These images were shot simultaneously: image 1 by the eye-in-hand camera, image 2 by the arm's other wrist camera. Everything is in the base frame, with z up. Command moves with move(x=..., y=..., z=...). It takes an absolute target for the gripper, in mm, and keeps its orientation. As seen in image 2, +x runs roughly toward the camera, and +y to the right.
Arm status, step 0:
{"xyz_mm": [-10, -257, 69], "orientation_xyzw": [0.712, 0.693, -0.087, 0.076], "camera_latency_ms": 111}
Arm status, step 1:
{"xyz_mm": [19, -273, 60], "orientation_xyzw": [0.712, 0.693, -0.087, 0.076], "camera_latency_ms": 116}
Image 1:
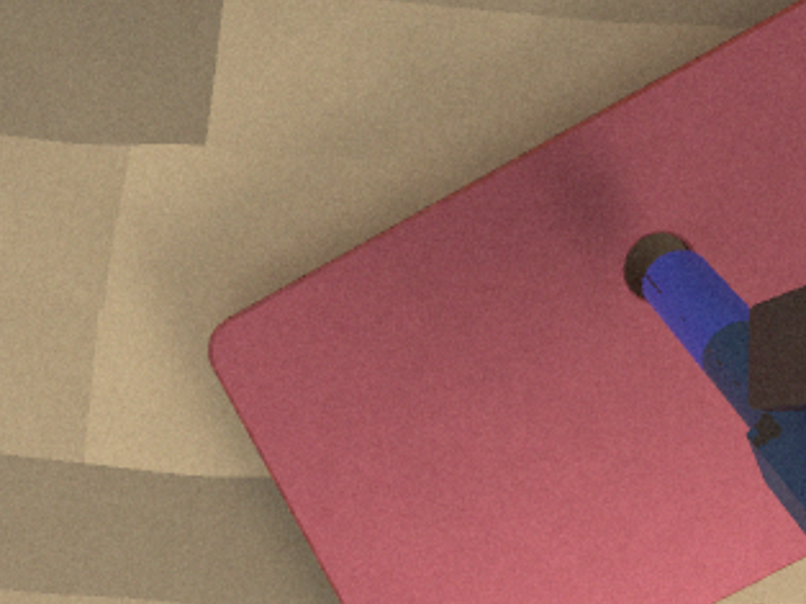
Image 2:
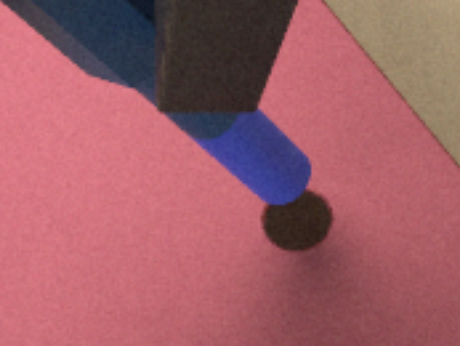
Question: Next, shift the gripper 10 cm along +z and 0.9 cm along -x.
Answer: move(x=10, y=-273, z=160)
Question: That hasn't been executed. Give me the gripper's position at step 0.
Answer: [-10, -257, 69]
